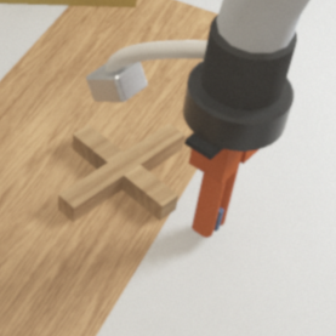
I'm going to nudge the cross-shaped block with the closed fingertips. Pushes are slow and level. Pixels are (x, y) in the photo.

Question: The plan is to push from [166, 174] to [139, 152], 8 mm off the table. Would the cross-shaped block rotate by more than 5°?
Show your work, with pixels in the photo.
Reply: In the photo, it goes mostly left.
The center of mass is at [123, 170].
The push's line passes above the center of mass.
Pushing left, above the center of mass, turns it counterclockwise.
Answer: Yes
